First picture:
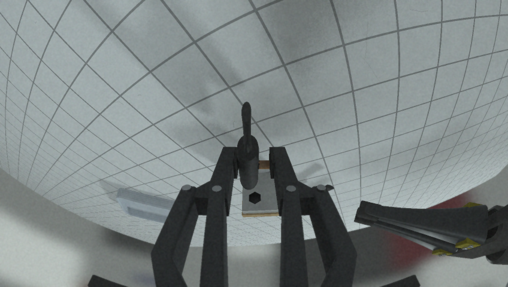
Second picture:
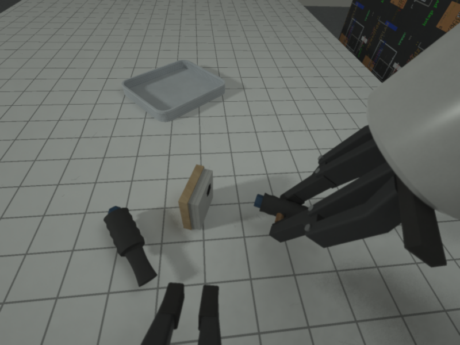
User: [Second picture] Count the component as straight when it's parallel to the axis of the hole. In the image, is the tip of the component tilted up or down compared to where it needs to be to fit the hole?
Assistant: up
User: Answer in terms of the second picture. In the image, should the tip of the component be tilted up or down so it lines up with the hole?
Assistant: down
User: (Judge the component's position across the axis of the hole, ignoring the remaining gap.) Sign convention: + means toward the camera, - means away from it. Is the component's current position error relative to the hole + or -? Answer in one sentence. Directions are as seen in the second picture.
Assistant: The error is +.
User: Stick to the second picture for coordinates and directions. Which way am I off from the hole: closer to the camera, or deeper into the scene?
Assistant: Closer to the camera.
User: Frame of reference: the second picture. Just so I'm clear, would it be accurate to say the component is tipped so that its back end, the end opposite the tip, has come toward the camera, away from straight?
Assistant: Yes
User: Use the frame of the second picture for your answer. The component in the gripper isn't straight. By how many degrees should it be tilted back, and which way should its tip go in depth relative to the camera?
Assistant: 3.3°, tip toward the camera
